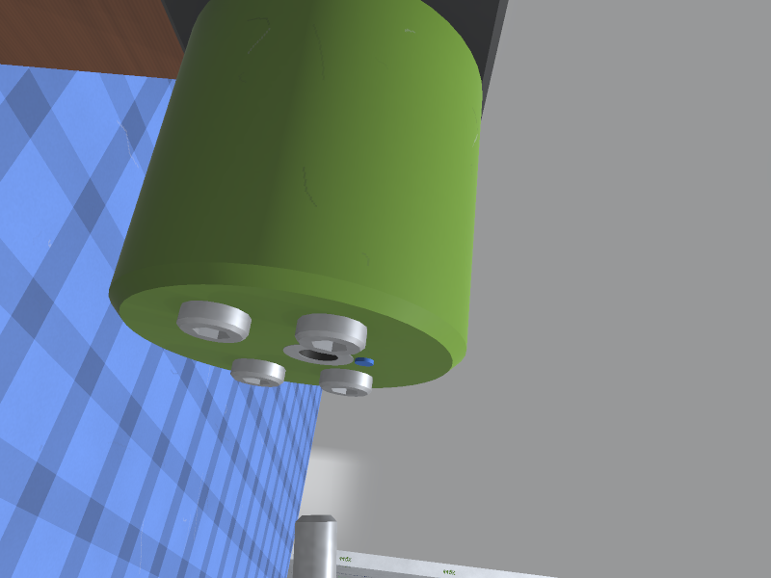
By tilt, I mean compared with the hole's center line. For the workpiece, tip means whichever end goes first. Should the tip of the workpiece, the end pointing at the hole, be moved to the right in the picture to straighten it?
Yes
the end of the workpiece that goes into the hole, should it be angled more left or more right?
right
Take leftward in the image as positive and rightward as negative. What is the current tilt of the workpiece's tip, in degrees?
7°
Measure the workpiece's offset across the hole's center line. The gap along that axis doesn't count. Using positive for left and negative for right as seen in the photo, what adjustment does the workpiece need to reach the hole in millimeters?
+2.3 mm
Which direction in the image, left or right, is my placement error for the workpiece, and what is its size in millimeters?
Right, 2.3 mm
